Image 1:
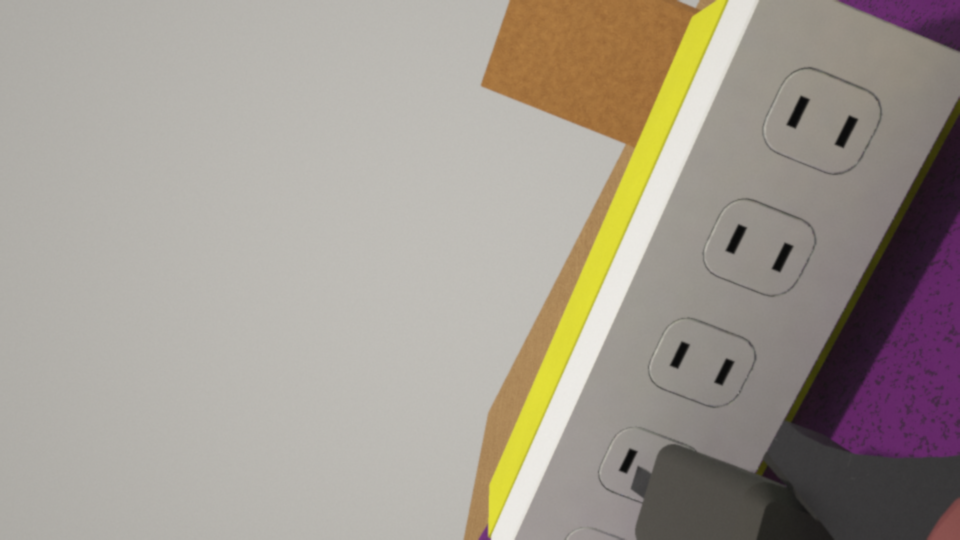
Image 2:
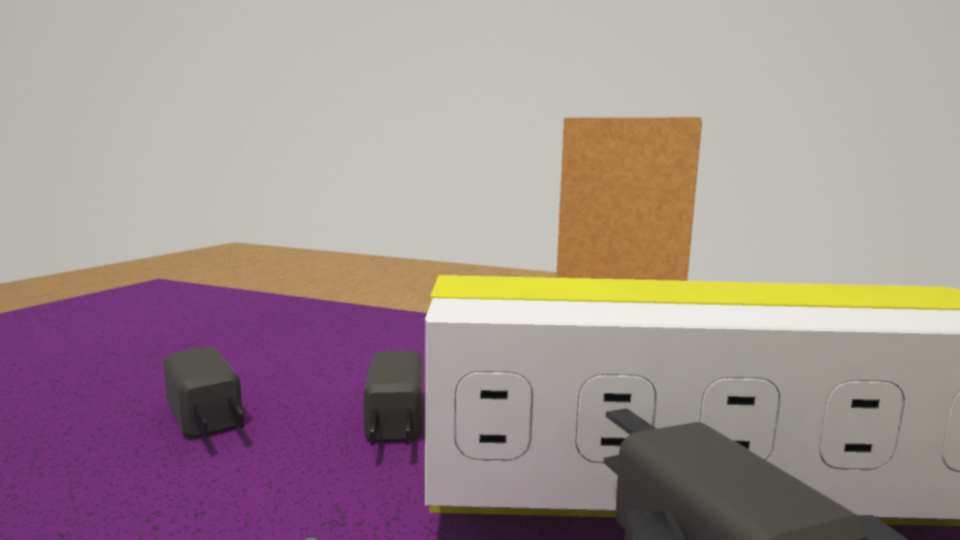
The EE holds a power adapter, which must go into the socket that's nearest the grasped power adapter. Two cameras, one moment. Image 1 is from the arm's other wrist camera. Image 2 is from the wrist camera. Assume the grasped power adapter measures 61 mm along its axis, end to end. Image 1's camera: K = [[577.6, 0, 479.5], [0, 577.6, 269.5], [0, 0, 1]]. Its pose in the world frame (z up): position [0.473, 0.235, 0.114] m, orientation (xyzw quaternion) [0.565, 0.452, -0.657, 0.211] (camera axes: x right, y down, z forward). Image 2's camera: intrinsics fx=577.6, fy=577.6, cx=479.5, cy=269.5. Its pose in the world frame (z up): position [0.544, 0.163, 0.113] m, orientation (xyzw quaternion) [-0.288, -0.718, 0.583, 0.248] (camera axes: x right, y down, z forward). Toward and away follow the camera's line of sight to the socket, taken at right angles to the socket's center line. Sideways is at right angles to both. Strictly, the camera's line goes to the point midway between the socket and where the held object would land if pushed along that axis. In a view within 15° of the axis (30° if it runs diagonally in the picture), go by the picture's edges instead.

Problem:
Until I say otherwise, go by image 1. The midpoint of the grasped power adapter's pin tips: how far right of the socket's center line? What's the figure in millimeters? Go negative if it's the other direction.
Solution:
0
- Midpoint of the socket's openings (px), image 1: [649, 469]
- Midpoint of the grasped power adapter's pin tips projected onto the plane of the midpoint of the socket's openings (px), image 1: [653, 475]
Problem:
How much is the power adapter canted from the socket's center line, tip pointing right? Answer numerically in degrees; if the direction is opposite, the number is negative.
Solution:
-14
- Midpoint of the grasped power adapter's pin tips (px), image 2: [614, 434]
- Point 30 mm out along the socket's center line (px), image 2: [645, 482]
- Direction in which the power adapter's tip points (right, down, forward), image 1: [-0.07, 0.13, 0.99]
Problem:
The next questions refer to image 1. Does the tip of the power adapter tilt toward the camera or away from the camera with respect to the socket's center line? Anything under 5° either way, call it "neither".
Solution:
Away
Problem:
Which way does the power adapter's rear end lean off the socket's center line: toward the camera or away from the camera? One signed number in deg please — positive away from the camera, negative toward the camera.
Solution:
-15
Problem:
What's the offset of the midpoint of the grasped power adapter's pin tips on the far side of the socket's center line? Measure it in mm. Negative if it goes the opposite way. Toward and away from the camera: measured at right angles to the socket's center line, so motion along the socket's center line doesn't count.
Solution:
2
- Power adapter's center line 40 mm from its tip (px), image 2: [726, 523]
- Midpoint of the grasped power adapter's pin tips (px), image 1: [658, 485]
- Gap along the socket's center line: 5 mm
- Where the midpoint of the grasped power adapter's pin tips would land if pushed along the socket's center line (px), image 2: [610, 425]
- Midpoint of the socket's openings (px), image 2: [615, 420]
